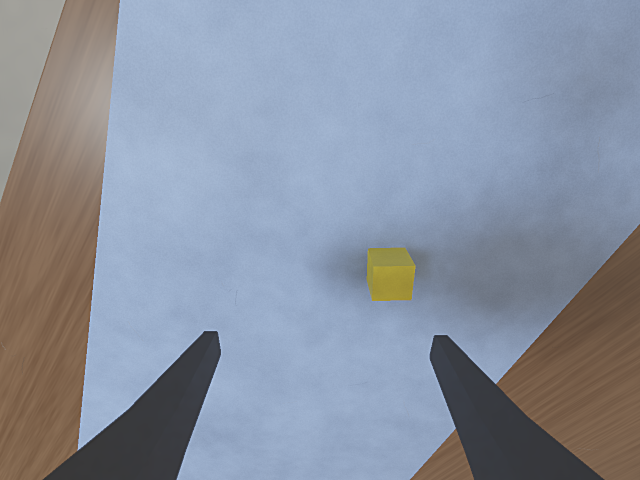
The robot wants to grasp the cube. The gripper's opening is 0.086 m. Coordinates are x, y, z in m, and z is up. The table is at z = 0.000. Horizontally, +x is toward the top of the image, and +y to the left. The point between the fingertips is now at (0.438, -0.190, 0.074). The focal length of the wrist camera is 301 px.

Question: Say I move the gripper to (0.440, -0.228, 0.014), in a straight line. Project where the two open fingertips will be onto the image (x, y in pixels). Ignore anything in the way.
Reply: (316, 265) and (462, 268)

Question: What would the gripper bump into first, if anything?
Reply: Nothing

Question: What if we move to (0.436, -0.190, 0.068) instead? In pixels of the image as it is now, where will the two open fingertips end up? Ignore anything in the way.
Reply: (224, 336) and (425, 340)

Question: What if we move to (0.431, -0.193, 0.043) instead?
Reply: (247, 309) and (416, 312)
